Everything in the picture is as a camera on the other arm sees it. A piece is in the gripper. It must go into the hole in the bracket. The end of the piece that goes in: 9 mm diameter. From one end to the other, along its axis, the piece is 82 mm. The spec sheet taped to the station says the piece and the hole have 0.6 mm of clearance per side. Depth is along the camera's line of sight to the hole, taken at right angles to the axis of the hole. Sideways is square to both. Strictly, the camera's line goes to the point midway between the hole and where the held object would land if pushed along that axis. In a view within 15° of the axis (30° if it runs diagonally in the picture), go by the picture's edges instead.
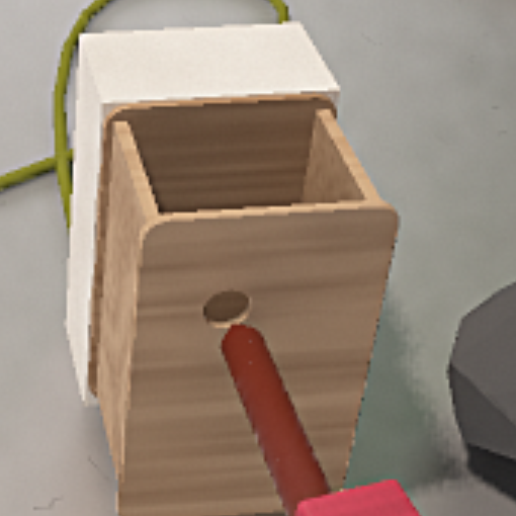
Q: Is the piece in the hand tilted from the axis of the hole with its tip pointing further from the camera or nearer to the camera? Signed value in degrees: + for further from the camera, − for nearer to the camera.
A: 4
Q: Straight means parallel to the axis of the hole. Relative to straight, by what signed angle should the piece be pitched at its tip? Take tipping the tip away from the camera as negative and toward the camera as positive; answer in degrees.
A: +4°
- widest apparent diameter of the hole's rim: 49 px
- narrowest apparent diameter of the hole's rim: 35 px
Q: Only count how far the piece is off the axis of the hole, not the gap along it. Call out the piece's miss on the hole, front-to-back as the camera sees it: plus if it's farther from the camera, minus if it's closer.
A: +4 mm
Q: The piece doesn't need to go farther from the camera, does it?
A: No, it doesn't.
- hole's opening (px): (226, 309)
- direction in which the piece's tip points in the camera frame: [-0.11, -0.46, 0.88]
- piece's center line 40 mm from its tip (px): (294, 468)
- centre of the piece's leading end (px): (235, 326)
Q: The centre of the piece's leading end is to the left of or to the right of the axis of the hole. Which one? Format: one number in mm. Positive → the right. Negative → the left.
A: 0
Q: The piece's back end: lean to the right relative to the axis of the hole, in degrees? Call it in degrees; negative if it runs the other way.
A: 1
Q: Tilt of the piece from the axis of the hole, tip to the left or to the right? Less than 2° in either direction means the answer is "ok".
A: ok
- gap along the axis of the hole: 1 mm
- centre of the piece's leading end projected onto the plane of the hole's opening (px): (233, 322)
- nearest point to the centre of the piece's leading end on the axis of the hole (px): (228, 313)
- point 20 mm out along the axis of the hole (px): (253, 379)
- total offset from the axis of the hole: 4 mm
